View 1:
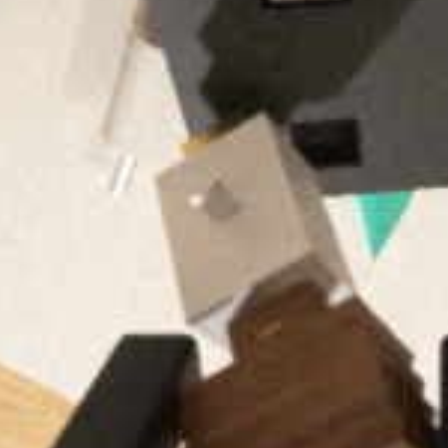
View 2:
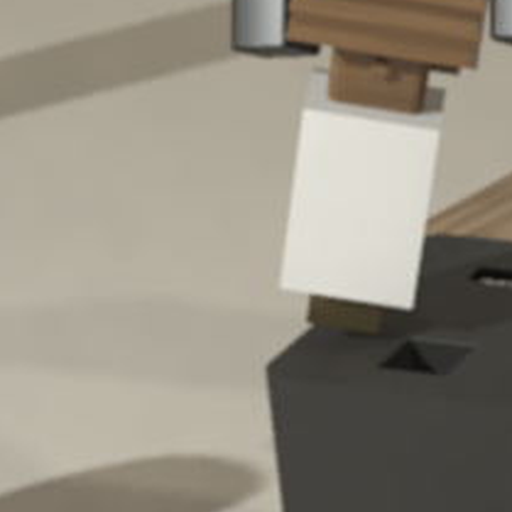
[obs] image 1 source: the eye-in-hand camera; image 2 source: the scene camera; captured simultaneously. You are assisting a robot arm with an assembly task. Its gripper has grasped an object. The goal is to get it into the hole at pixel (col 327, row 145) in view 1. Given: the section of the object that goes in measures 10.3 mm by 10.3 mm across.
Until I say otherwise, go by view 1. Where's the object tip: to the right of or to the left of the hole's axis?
Left

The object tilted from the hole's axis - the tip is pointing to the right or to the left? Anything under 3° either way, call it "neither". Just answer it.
Left

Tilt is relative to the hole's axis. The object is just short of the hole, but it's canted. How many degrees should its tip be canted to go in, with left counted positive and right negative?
-13°

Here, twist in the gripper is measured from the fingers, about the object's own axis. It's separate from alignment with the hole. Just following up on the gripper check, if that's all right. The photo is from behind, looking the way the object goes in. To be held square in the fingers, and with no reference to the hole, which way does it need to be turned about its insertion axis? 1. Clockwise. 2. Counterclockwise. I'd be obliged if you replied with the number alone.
1

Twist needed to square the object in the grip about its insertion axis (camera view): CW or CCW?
CW

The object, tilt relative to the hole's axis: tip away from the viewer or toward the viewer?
Away

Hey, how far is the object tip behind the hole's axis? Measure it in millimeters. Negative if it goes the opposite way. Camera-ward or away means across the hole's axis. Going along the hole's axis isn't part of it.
-2.2

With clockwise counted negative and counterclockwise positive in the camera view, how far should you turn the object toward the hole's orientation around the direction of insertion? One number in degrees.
-22°

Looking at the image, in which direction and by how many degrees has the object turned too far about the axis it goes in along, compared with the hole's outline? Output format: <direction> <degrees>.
counterclockwise 22
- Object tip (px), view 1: (227, 146)
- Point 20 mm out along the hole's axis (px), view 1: (330, 240)
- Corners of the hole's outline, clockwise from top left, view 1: (289, 123), (357, 118), (362, 165), (298, 170)
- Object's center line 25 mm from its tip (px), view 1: (262, 264)
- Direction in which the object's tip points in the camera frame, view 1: [-0.34, -0.71, 0.62]
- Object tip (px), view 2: (344, 312)
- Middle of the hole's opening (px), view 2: (427, 356)
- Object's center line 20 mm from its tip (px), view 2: (362, 187)
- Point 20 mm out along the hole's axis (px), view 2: (414, 223)
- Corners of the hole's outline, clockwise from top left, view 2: (377, 367), (409, 337), (476, 345), (444, 375)
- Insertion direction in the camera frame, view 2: [0.07, 0.90, 0.44]
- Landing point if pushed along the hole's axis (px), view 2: (346, 332)
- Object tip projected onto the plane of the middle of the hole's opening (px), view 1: (228, 132)
